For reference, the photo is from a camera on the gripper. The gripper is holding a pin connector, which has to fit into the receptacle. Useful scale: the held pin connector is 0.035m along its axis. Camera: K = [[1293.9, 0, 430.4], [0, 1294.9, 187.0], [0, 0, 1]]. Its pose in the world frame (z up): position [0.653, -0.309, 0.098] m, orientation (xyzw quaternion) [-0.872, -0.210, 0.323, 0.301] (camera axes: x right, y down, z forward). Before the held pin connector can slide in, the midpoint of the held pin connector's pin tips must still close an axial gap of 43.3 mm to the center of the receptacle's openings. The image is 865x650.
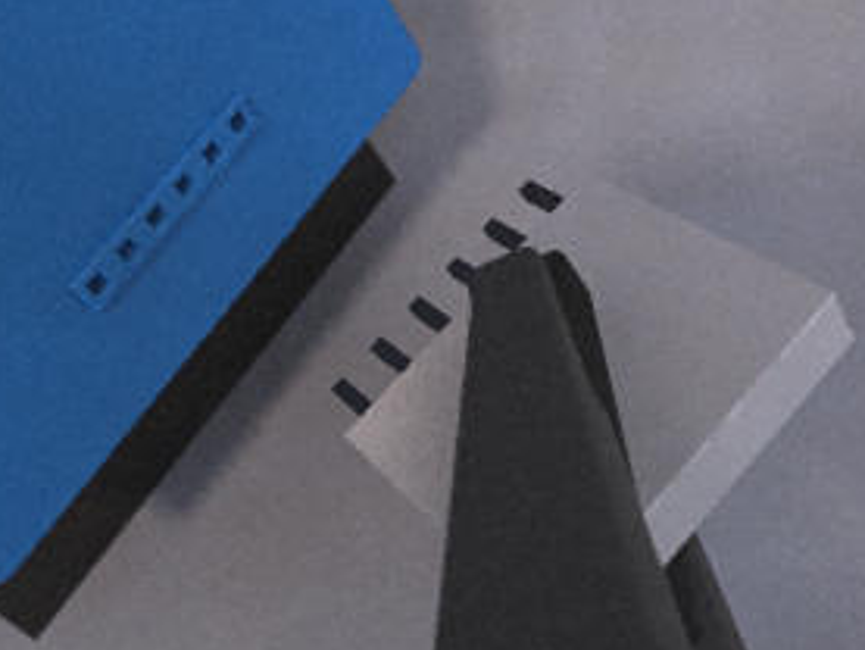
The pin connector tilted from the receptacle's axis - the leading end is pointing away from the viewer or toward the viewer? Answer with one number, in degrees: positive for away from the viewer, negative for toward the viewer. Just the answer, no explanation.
5
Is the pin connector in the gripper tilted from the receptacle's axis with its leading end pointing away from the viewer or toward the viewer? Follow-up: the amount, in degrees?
5 degrees away
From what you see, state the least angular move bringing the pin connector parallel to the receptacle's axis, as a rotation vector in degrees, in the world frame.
[0, -1, 12]
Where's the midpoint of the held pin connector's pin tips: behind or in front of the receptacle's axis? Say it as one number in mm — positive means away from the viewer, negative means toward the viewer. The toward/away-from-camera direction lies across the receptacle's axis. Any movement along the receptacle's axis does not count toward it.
0
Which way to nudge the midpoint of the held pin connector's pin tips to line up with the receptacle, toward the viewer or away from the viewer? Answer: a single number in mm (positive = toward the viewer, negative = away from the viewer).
0
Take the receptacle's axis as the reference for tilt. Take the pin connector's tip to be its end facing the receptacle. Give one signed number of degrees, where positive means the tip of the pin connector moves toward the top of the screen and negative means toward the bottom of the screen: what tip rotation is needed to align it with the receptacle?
-11
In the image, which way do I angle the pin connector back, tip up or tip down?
Tip down
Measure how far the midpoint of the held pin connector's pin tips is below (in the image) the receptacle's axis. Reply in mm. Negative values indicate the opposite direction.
0
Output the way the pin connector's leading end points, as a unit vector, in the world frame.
[-0.98, 0.21, 0.01]
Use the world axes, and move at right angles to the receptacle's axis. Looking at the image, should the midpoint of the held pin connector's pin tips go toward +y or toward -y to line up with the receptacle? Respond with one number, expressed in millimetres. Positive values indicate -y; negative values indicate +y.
0
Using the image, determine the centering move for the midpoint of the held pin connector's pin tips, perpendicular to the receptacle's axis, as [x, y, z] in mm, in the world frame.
[0.0, 0.2, 0.0]
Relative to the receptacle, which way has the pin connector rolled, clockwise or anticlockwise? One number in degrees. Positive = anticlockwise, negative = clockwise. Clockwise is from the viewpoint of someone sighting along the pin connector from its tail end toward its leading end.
2
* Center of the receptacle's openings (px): (172, 201)
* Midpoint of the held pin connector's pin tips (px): (435, 286)
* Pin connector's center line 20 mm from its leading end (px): (577, 382)
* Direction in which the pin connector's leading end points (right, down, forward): [-0.57, -0.33, 0.75]
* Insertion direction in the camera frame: [-0.70, -0.17, 0.69]
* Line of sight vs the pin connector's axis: 44 degrees
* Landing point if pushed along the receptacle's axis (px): (171, 202)
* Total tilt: 12 degrees
